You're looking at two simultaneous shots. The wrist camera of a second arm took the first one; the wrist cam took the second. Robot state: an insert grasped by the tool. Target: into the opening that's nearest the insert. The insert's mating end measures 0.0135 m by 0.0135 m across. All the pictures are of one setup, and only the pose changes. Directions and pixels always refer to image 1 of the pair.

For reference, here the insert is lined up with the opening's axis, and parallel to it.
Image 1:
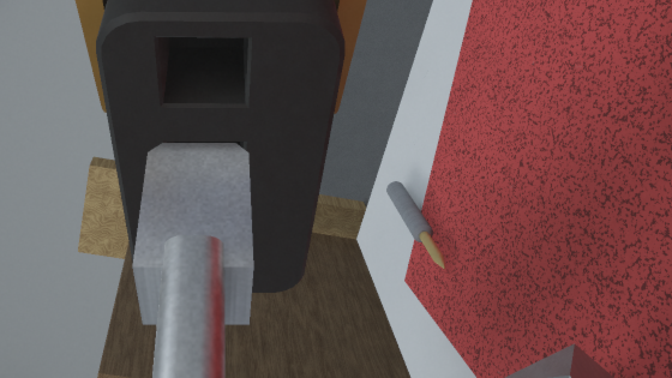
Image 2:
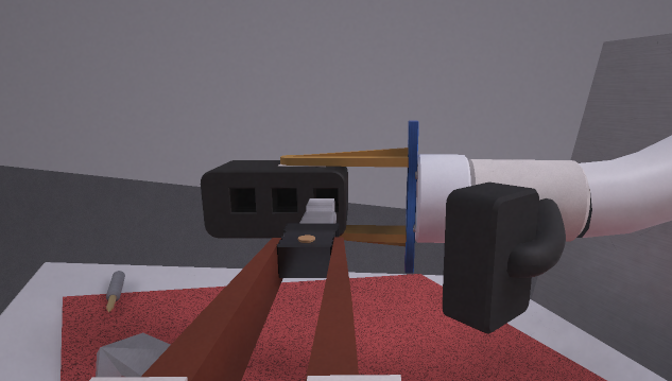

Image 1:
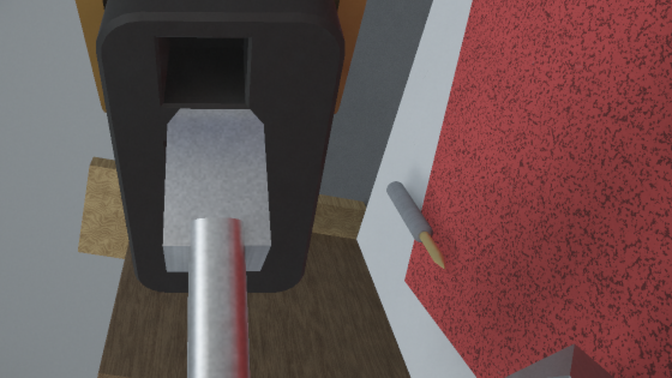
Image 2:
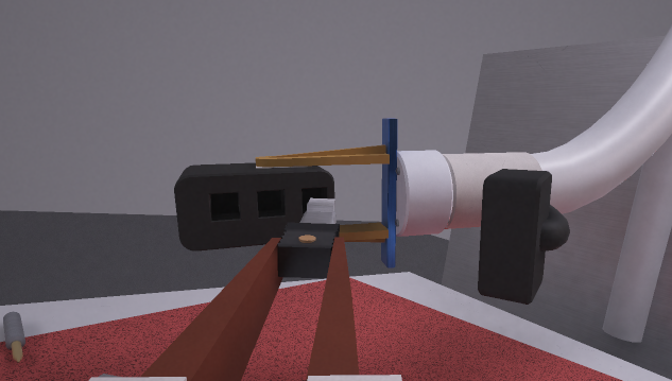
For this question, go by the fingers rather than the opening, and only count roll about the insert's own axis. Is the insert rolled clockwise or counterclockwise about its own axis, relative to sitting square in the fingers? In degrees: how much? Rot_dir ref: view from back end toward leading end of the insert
clockwise, 2°
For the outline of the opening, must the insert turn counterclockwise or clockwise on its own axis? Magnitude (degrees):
counterclockwise, 2°
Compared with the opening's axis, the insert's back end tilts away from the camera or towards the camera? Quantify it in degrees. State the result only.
away, 17°
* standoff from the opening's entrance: 13.8 mm

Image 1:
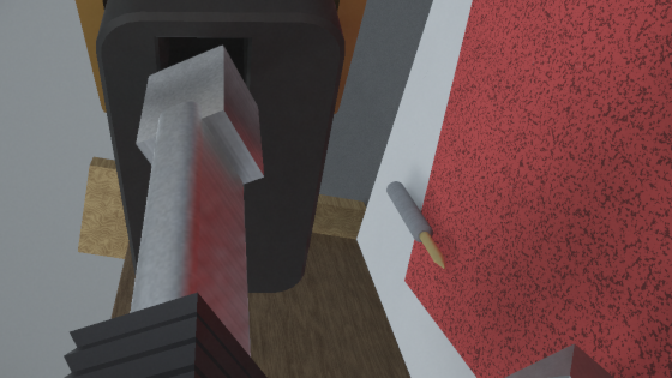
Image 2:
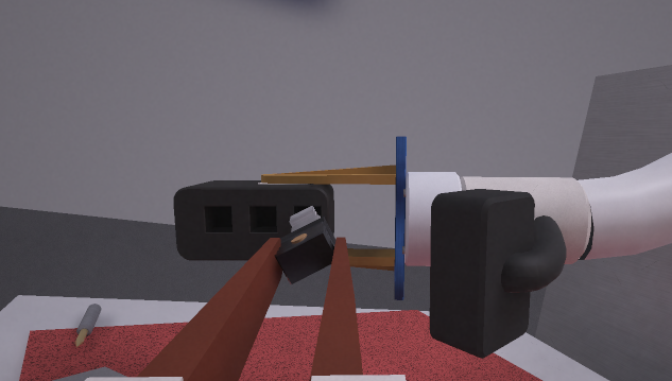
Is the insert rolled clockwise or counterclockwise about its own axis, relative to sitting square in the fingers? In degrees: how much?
counterclockwise, 26°
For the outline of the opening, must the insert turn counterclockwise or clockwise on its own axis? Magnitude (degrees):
clockwise, 26°
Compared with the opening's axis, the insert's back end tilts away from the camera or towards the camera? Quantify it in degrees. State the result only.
towards, 7°
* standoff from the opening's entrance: 1.6 mm

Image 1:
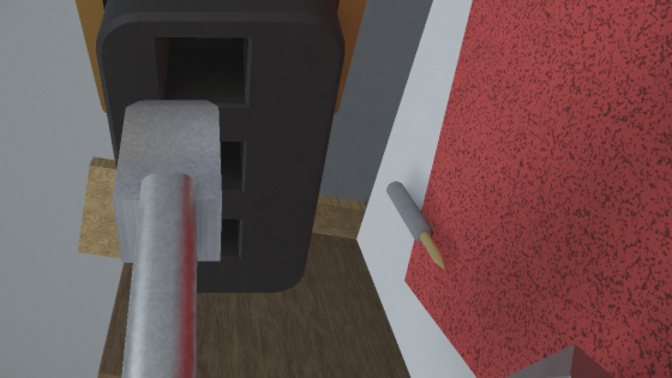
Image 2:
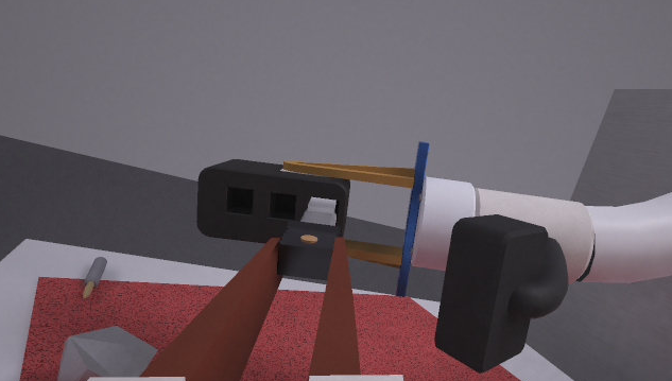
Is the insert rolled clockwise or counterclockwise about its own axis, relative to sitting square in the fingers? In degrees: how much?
clockwise, 8°
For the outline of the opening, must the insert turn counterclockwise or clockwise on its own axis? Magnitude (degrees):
counterclockwise, 1°
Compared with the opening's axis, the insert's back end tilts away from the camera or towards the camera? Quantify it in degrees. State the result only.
towards, 1°
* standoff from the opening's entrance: 11.7 mm

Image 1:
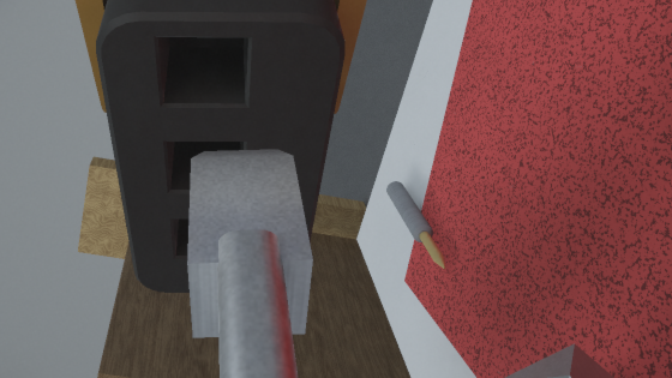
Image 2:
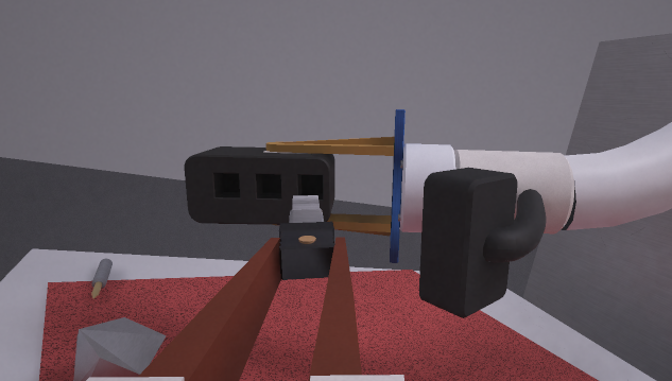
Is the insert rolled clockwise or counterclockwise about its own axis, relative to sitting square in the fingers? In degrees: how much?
0°
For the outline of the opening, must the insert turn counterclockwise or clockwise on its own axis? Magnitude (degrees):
clockwise, 1°
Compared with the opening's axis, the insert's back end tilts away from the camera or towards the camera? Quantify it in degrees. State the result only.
towards, 8°
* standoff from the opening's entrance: 22.7 mm
